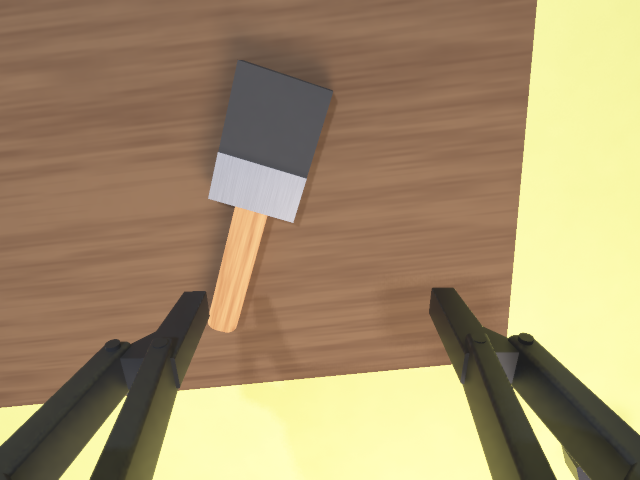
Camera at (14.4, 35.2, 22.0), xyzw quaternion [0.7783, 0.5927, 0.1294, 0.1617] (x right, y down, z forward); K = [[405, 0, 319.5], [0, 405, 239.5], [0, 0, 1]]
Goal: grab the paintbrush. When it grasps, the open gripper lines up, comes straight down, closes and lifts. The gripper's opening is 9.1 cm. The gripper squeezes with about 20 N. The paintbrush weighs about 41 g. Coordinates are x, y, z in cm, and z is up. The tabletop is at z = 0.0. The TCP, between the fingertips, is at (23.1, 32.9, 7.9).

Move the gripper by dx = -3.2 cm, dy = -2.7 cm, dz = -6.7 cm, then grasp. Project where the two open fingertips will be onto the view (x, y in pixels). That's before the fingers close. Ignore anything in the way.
(168, 199) and (338, 196)

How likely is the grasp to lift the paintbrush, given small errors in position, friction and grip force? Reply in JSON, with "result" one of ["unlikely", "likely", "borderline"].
{"result": "borderline"}

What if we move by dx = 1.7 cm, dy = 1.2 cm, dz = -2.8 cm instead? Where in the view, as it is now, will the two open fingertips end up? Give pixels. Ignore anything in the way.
(258, 296) and (445, 293)

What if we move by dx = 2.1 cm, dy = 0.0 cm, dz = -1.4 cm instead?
(232, 324) and (429, 321)

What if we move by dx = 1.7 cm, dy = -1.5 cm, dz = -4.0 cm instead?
(210, 295) and (386, 292)

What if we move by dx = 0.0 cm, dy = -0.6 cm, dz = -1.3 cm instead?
(203, 291) and (409, 288)
